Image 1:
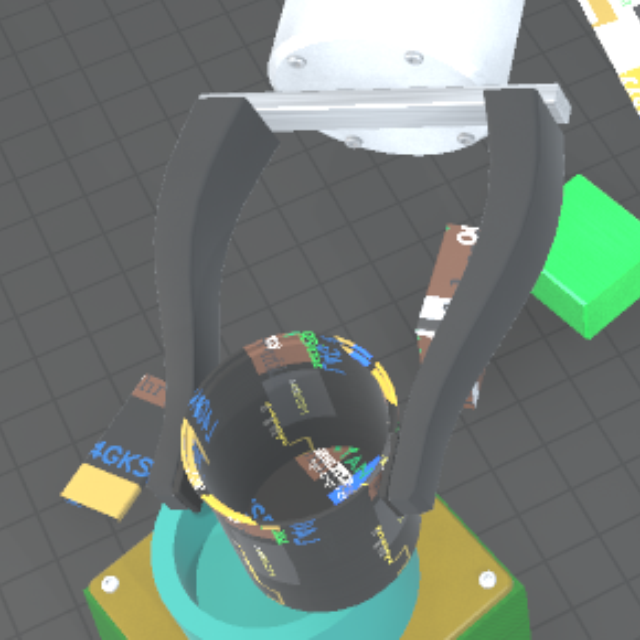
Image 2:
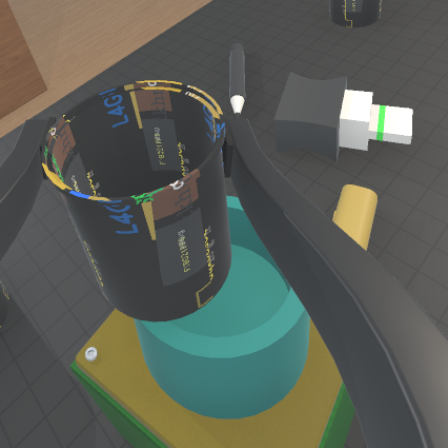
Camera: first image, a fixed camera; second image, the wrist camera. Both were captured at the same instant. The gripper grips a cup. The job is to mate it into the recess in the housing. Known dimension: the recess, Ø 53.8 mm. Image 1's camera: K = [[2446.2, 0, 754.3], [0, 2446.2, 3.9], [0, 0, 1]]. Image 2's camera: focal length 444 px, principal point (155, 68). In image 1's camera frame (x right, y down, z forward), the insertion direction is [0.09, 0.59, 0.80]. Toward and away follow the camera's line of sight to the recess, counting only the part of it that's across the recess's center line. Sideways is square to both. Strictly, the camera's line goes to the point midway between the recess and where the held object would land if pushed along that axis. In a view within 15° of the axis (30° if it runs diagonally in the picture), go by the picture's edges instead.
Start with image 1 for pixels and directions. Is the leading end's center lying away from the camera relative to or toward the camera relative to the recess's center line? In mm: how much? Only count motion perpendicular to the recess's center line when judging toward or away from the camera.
Toward, 11.4 mm
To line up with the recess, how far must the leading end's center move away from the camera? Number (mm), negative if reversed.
11.4
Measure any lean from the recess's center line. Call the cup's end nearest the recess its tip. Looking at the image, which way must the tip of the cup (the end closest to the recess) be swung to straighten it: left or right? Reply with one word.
right
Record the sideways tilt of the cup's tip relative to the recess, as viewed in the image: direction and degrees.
Left, 2.7°
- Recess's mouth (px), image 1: (272, 532)
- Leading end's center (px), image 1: (330, 527)
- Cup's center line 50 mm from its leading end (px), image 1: (293, 437)
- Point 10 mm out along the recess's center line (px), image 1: (263, 517)
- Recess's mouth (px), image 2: (214, 262)
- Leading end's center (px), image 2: (163, 253)
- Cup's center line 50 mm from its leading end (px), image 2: (135, 145)
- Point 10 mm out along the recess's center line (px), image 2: (212, 242)
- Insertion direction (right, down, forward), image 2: [0.13, 0.87, 0.47]
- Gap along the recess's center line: 7.4 mm
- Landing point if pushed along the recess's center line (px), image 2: (165, 267)
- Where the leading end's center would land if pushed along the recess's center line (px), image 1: (336, 538)
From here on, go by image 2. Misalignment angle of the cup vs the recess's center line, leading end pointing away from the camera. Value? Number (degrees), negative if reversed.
1.6
